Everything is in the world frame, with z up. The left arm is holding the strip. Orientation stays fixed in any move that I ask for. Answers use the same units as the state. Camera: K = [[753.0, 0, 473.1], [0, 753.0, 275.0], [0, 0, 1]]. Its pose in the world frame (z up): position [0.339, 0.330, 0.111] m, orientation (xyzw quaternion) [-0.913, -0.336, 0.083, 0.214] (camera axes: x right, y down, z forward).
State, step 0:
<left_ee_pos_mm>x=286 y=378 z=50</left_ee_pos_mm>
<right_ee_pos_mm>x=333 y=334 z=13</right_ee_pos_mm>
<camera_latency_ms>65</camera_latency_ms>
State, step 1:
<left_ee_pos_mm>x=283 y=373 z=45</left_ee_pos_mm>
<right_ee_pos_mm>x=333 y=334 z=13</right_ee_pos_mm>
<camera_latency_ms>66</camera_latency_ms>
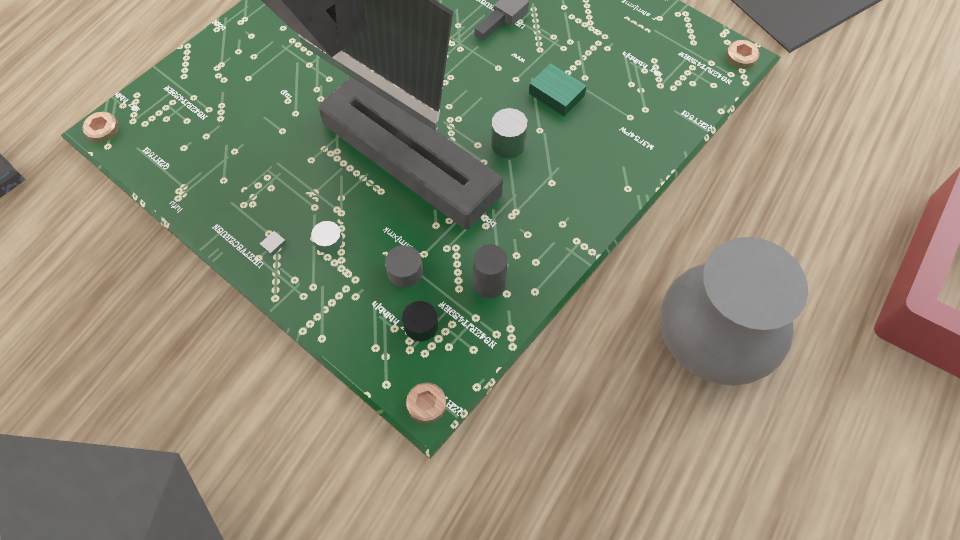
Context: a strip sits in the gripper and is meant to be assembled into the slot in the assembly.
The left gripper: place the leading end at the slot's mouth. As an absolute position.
x=291 y=372 z=38
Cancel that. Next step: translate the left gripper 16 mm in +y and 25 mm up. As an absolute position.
x=283 y=389 z=70
